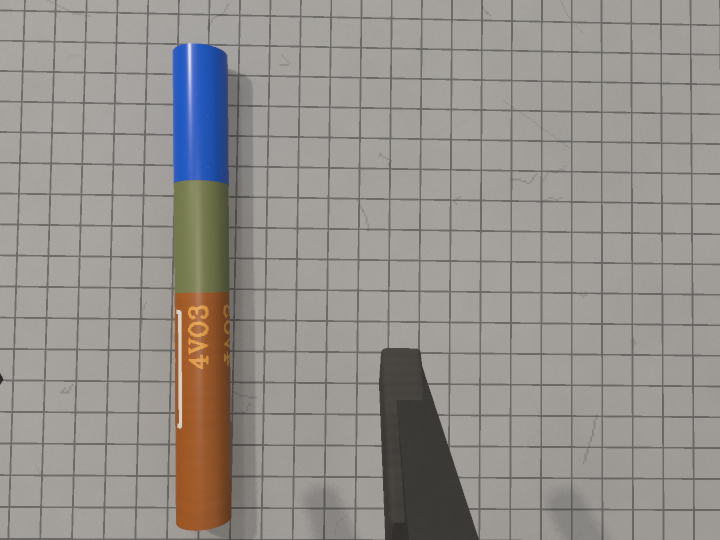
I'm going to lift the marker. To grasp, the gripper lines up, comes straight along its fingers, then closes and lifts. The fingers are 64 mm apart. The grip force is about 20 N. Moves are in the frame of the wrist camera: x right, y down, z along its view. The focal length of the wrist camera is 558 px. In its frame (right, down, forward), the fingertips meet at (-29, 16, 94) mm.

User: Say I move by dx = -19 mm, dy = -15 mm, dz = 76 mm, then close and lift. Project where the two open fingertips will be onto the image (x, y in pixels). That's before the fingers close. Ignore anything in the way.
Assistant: (98, 271) and (309, 274)

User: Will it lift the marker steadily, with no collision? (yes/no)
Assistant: yes
